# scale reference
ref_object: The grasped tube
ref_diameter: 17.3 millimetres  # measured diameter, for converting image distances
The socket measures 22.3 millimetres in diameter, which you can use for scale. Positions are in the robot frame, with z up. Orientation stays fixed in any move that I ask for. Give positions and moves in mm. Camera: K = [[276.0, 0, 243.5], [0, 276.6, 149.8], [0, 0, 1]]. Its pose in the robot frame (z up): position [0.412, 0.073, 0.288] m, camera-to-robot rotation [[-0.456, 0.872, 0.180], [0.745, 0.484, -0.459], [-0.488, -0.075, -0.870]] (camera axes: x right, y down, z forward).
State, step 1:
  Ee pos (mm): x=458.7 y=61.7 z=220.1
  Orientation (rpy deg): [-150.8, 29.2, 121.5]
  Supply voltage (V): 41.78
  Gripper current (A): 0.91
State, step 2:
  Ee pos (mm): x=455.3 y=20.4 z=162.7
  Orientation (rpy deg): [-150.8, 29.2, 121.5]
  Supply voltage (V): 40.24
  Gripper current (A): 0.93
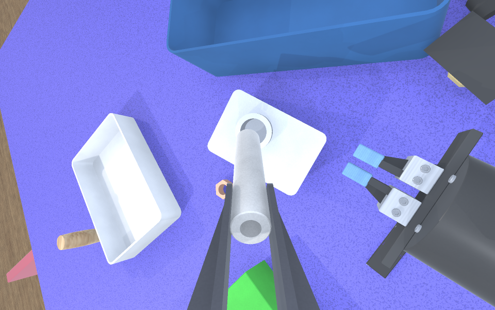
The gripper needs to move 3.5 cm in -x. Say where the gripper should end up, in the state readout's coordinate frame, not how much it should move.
x=420.3 y=20.4 z=162.7

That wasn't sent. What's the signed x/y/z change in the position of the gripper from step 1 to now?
x=-3.4 y=-41.3 z=-57.4

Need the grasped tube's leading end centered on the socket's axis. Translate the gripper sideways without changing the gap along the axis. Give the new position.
x=451.1 y=18.0 z=163.6
